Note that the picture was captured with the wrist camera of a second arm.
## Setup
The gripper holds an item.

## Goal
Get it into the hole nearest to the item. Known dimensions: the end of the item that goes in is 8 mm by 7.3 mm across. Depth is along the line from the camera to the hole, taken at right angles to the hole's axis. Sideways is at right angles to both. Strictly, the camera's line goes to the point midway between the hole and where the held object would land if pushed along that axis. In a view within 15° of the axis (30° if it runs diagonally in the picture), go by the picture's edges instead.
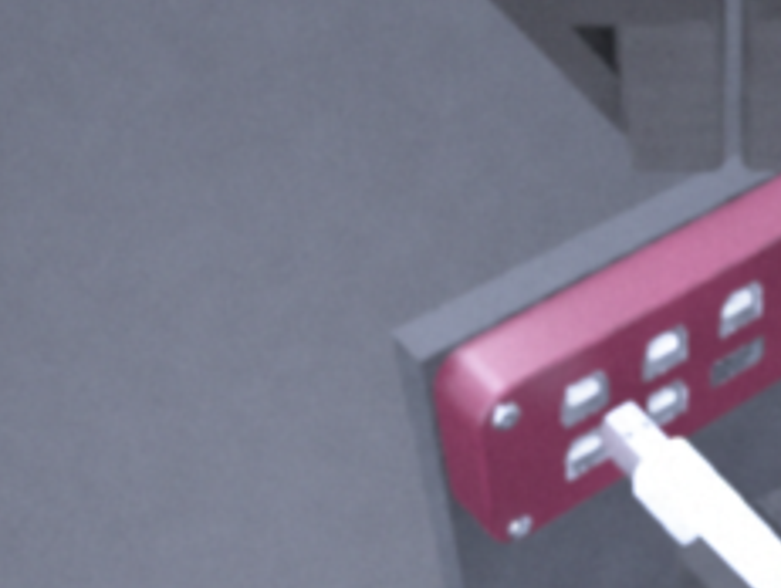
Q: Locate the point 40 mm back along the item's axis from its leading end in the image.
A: [760, 575]
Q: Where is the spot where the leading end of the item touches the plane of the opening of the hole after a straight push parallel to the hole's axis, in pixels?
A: [594, 400]
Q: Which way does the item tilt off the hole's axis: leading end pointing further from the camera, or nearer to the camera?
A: nearer
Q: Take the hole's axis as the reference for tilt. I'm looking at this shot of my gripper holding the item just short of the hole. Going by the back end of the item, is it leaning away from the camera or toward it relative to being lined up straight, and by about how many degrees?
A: Away from the camera, 7°
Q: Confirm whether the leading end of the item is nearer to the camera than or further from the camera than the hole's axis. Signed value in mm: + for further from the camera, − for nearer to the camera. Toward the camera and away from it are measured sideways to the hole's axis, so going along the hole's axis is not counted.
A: 3
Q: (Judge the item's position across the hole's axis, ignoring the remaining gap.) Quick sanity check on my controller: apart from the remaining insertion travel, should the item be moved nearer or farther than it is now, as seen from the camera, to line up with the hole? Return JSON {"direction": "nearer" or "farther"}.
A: {"direction": "nearer"}
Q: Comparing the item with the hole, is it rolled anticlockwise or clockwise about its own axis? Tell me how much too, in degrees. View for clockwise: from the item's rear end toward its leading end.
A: Hard to tell from this view: somewhere between 12 degrees clockwise and 21 degrees anticlockwise. I'd look again from closer, or from another side.
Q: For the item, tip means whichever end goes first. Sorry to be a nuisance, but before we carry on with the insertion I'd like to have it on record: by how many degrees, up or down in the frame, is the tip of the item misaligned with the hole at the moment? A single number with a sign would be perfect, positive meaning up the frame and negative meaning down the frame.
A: +4°
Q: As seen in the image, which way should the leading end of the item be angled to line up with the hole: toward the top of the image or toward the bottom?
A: bottom
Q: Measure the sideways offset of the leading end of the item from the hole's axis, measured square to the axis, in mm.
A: 3 mm
